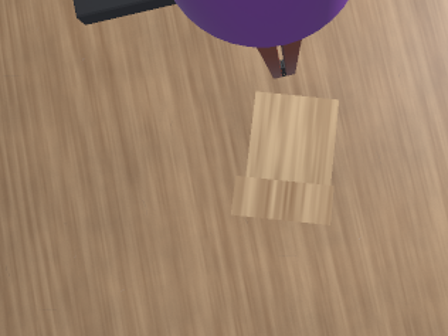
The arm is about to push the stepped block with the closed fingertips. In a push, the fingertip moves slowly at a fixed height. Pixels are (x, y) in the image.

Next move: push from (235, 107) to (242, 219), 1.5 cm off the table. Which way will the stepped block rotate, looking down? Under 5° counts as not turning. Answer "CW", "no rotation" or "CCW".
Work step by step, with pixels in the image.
In the image, it goes mostly down.
The center of mass is at (288, 177).
The push's line passes left of the center of mass.
Pushing down, left of the center of mass, turns it counterclockwise.
Answer: CCW
